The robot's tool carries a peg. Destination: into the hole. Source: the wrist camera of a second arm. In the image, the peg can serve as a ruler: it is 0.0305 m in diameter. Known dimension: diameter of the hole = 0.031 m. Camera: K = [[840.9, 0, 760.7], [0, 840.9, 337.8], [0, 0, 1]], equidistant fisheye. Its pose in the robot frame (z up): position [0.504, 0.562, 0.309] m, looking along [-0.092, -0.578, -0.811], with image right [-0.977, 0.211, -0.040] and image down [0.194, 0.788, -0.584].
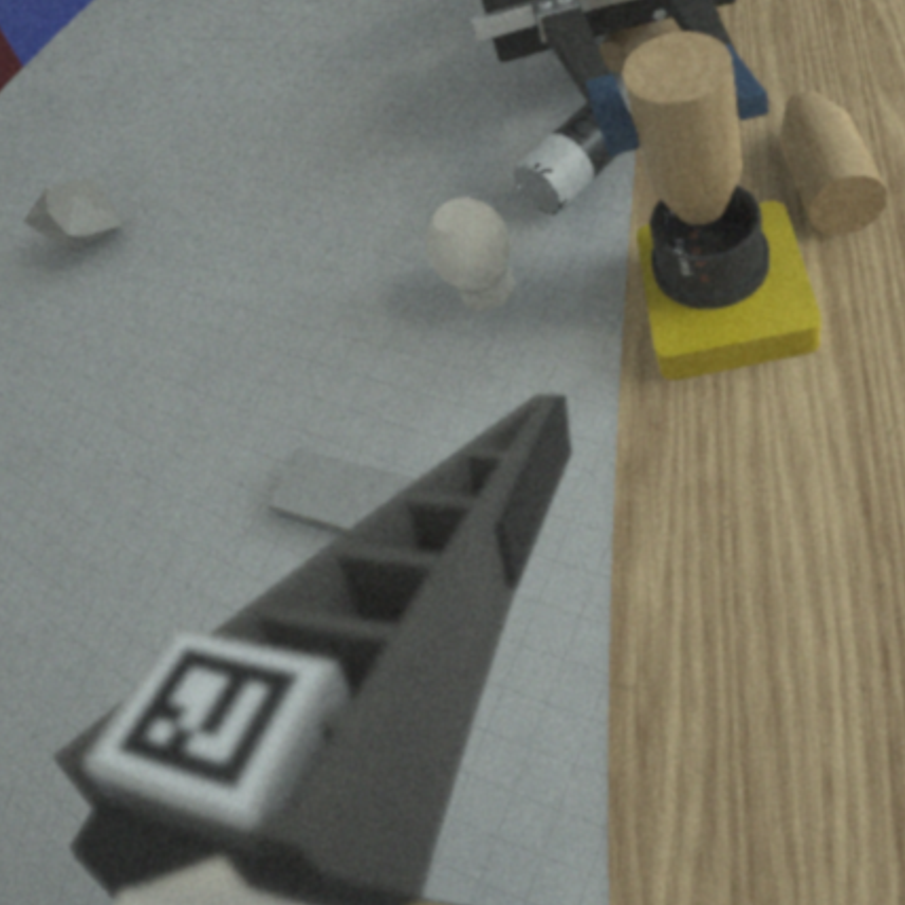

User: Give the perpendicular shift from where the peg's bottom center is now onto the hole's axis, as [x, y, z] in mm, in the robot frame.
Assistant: [-0.7, 5.4, 0.0]

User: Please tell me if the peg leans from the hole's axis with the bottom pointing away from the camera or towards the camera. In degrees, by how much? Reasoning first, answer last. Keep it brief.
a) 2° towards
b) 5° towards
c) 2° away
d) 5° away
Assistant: If it were straight, the peg would be seen about 45° from end-on
It's seen about 40° from end-on
Its top leans 45 - 40 = 5° towards the camera, so its bottom points away from the camera
Final answer: d

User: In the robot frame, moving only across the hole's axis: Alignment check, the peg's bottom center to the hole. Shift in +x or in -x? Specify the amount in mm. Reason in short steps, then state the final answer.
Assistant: Move right ≈ 1.1 mm, along [-1.00, 0.07, 0.00]
Move away from the camera ≈ -5.3 mm, along [-0.07, -1.00, 0.00]
x: 1.1 × -1.0 + -5.3 × -0.07 = -0.7 mm
Final answer: 0.7 mm -x

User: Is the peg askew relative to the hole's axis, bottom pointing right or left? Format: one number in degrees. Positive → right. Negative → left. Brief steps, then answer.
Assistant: Bottom at (700, 204)
50 mm back along its center line: (681, 94)
If it were straight, that would be at (684, 84)
The difference has a component of 3.9 px left
At about 3.46 px/mm, that's 3.9 / 3.46 = 1.1 mm
Its top leans asin(1.1 / 50) = 1° that way, so its bottom points right
Final answer: +1

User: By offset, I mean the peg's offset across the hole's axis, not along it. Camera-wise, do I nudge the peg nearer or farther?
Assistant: nearer

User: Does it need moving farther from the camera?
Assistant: No.

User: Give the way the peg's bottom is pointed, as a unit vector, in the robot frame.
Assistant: [-0.03, -0.08, -1.00]

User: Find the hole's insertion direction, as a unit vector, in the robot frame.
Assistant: [0.00, 0.00, -1.00]

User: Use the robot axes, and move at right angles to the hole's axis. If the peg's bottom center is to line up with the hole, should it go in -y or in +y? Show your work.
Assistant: Move right ≈ 1.1 mm, along [-1.00, 0.07, 0.00]
Move away from the camera ≈ -5.3 mm, along [-0.07, -1.00, 0.00]
y: 1.1 × 0.07 + -5.3 × -1.0 = 5.4 mm
Final answer: +y
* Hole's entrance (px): (705, 217)
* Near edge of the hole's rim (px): (709, 251)
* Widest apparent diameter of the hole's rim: 94 px
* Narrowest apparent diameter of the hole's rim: 66 px
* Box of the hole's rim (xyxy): [658, 185, 751, 252]
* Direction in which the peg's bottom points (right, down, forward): [0.05, 0.51, 0.86]

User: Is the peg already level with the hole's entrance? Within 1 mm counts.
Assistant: Yes
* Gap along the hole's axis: 0.9 mm
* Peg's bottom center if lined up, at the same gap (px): (704, 215)
